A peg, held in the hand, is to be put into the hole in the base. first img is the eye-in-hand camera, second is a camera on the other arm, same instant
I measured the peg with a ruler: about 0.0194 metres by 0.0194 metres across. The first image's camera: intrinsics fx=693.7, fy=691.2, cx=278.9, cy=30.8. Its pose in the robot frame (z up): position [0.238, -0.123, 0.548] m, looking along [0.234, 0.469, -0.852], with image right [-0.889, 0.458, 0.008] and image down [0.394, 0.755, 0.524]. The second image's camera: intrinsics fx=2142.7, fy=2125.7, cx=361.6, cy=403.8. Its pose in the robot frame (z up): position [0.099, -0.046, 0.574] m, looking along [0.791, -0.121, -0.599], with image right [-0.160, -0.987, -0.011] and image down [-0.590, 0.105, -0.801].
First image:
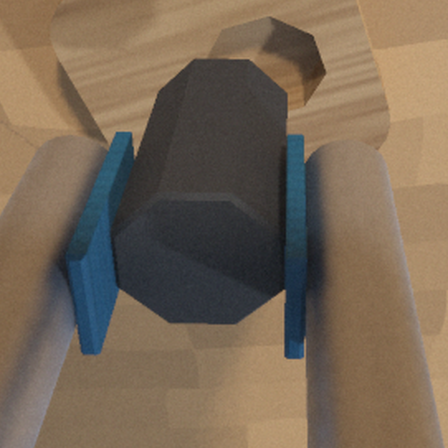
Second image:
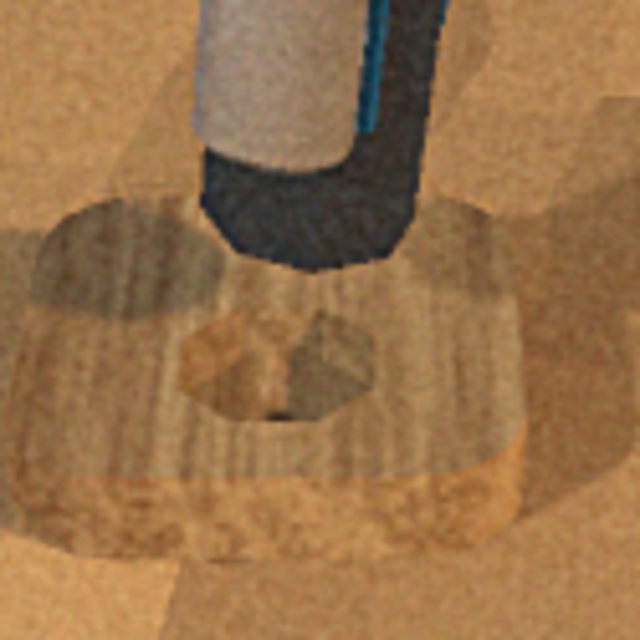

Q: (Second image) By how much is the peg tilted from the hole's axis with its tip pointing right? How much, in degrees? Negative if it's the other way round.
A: -6

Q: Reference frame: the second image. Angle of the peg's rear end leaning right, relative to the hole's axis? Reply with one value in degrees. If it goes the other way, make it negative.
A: 6

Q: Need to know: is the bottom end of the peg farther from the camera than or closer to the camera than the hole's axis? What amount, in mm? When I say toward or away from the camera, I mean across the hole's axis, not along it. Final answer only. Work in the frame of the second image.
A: farther, 5.2 mm

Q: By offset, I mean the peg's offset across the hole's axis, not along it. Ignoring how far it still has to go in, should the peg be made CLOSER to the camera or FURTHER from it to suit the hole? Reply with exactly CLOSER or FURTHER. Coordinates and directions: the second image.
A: CLOSER

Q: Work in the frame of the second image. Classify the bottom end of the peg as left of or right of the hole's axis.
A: right

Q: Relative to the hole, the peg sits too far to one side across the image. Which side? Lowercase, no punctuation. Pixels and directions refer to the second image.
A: right

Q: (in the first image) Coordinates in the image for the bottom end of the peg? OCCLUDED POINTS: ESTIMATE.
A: [224, 112]

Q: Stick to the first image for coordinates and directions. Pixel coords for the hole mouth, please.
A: [264, 69]

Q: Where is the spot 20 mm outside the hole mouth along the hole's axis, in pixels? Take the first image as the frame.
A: [263, 146]

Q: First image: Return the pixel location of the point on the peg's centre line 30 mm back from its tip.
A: [200, 252]

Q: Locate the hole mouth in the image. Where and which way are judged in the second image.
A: [277, 362]

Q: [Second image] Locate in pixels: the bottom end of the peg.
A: [307, 217]

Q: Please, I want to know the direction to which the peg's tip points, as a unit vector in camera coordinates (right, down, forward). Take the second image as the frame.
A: [-0.10, 0.79, 0.60]

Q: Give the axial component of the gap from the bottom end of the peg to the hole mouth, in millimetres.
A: 13.7 mm

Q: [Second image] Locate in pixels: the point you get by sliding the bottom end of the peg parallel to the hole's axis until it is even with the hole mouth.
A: [311, 331]

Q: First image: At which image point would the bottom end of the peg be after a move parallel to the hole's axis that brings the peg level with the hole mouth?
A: [228, 62]

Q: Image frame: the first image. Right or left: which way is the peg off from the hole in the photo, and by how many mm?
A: Left, 6.2 mm
